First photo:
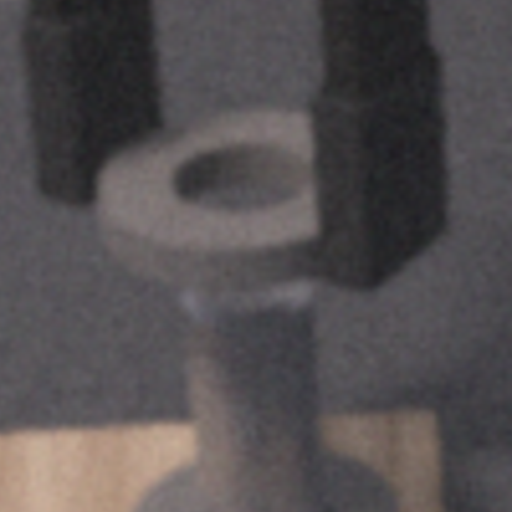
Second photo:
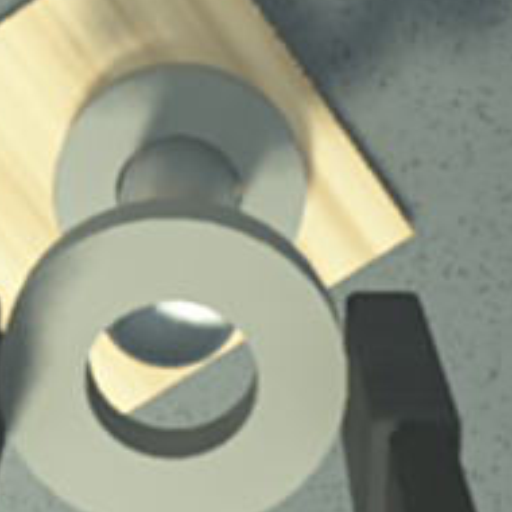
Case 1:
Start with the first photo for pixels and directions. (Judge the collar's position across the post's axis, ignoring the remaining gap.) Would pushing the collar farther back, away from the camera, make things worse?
No

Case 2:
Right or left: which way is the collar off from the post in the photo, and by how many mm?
Right, 0.6 mm
